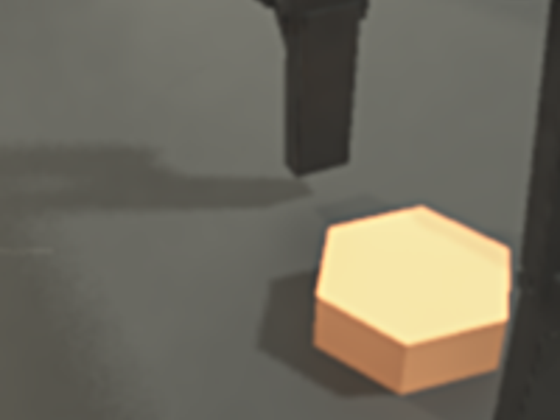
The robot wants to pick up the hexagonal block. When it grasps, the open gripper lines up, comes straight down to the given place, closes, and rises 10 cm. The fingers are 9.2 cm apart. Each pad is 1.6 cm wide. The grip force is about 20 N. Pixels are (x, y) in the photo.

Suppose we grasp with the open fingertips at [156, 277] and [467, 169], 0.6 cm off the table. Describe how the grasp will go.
The fingers miss it, and close on air.
